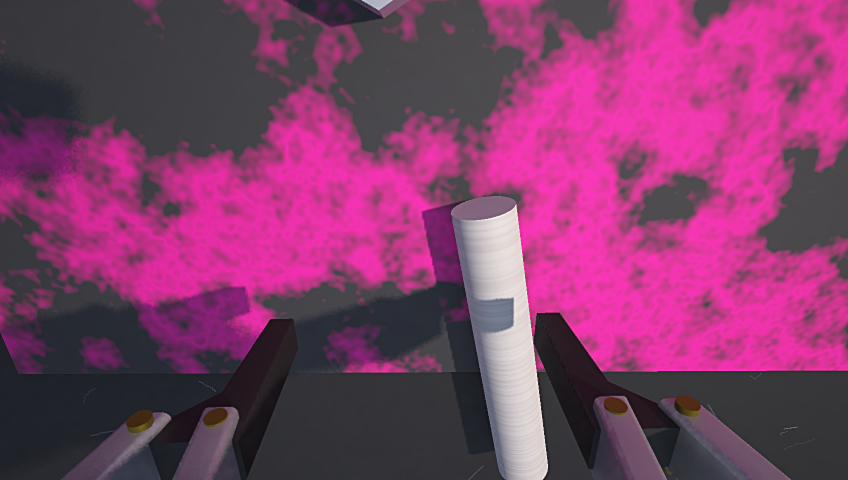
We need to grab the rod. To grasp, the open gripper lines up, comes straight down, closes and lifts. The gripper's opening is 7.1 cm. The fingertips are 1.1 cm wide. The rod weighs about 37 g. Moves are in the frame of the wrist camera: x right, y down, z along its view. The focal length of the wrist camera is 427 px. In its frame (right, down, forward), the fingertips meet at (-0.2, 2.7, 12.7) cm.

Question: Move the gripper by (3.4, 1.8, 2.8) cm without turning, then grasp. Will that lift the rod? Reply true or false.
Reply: false
